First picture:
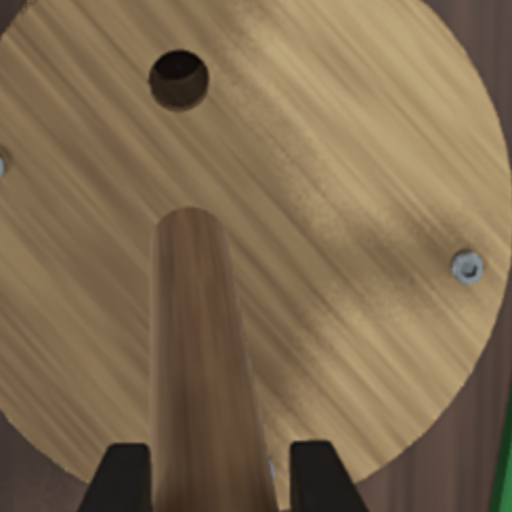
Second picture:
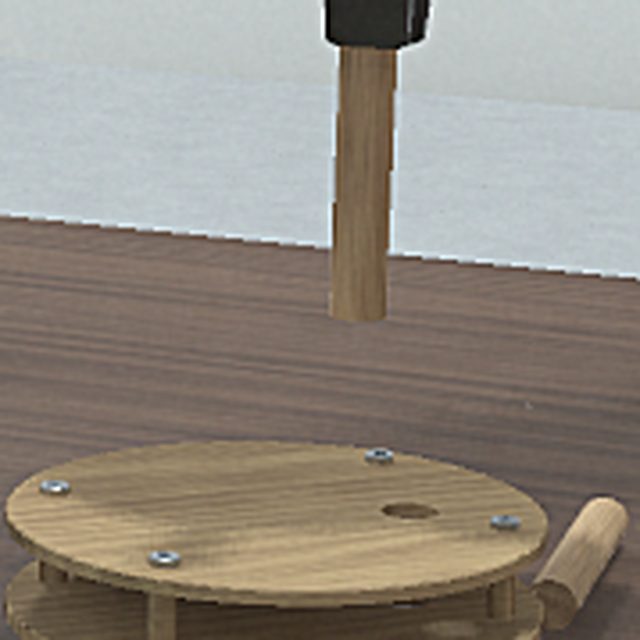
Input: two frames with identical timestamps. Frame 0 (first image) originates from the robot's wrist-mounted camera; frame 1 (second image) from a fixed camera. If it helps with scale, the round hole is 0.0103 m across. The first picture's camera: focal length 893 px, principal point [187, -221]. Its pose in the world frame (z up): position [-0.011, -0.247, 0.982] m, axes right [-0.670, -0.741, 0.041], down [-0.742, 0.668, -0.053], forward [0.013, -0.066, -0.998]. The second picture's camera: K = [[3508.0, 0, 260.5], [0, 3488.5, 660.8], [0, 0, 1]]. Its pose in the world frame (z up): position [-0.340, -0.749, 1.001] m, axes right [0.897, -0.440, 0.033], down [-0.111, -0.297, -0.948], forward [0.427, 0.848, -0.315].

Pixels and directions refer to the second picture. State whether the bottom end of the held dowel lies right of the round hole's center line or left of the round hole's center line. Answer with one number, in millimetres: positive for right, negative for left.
-10.9
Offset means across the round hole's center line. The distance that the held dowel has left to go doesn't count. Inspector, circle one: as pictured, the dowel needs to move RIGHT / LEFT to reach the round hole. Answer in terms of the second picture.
Right
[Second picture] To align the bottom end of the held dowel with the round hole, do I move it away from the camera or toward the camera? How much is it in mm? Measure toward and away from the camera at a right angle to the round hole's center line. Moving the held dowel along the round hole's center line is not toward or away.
Toward, 2.5 mm
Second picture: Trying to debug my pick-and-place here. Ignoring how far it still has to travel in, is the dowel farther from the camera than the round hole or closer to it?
Farther
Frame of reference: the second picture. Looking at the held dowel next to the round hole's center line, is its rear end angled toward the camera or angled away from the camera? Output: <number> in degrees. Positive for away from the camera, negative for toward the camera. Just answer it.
0
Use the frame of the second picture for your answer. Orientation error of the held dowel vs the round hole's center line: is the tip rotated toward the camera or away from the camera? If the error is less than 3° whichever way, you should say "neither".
neither
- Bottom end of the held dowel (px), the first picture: [188, 246]
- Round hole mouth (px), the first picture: [179, 80]
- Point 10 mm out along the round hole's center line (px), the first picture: [181, 98]
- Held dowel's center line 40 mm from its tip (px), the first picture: [210, 473]
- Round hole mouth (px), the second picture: [410, 511]
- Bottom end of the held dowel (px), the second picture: [357, 315]
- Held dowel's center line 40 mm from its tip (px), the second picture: [366, 89]
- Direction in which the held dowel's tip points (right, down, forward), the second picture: [-0.03, 0.95, 0.32]
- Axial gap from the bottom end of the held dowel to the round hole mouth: 34.8 mm
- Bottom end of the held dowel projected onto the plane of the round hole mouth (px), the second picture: [349, 504]
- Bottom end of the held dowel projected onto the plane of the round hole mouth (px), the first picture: [179, 148]
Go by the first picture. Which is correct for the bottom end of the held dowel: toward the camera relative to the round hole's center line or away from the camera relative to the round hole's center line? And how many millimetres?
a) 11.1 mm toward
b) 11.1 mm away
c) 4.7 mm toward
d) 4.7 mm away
b
